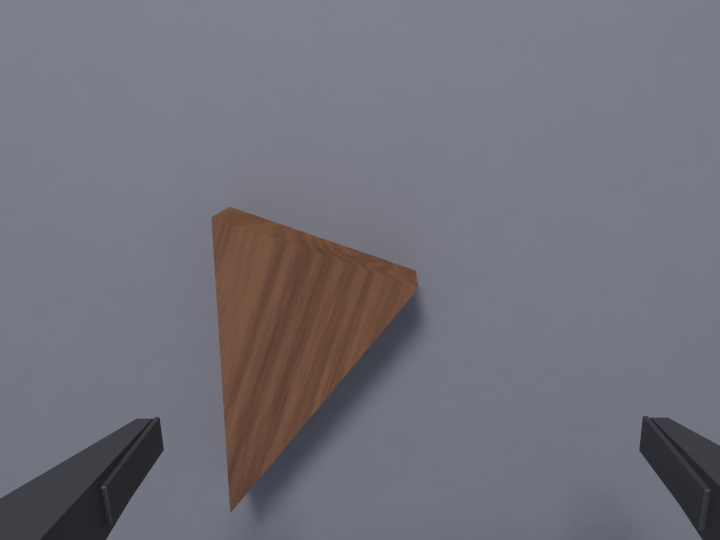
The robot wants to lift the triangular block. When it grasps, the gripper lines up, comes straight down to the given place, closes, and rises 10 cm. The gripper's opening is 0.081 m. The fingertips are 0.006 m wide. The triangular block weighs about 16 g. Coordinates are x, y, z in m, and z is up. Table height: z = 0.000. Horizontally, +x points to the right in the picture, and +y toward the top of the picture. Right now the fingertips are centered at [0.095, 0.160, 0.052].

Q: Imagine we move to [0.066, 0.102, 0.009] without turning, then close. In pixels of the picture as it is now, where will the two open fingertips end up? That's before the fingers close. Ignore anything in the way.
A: [136, 534] and [433, 537]

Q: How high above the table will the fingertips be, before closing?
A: 0.009 m

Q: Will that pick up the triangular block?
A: No.
